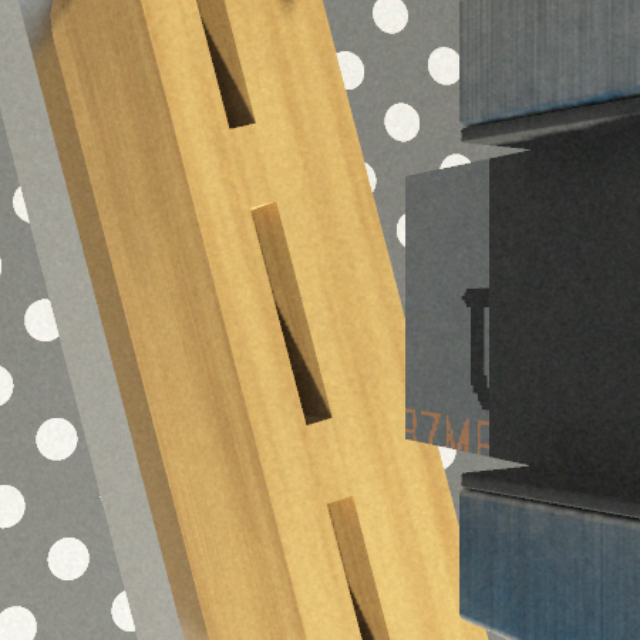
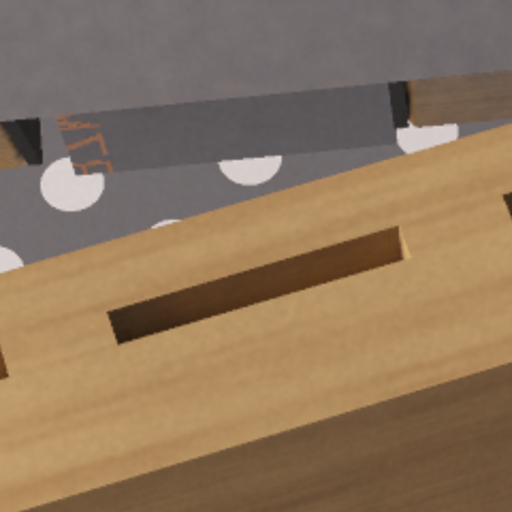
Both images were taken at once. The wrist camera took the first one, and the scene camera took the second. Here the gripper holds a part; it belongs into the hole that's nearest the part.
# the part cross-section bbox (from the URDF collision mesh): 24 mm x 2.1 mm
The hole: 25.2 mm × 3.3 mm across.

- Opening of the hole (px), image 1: [291, 313]
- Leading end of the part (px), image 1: [414, 307]
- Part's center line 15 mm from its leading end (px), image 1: [519, 307]
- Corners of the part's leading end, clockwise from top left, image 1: [403, 176], [424, 177], [424, 438], [403, 438]
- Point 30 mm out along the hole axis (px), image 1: [439, 295]
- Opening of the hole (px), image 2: [259, 284]
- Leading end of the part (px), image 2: [235, 149]
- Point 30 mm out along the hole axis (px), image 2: [238, 80]
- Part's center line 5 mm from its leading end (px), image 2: [228, 114]
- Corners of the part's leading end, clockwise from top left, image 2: [75, 153], [395, 120], [398, 145], [75, 177]
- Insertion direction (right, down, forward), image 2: [0.02, 0.43, 0.90]
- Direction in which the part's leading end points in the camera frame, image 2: [0.07, 0.41, 0.91]
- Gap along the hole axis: 23 mm
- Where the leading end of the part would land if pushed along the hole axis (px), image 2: [252, 301]
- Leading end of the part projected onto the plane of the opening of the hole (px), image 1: [304, 319]
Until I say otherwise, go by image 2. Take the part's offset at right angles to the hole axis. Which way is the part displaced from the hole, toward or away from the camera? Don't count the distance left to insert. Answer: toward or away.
toward
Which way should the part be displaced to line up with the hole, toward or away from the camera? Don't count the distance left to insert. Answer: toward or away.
away
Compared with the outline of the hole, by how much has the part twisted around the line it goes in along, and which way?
Clockwise, 14°.
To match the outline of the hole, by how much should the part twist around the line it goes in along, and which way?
Anticlockwise, 14°.
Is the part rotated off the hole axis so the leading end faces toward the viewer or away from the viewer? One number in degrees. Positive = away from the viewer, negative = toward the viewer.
1
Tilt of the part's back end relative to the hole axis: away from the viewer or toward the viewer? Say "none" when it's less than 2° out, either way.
none
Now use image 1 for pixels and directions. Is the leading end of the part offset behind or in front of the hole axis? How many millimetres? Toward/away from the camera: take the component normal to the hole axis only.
1 mm behind
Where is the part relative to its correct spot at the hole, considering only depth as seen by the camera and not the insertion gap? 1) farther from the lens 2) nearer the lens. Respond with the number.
1
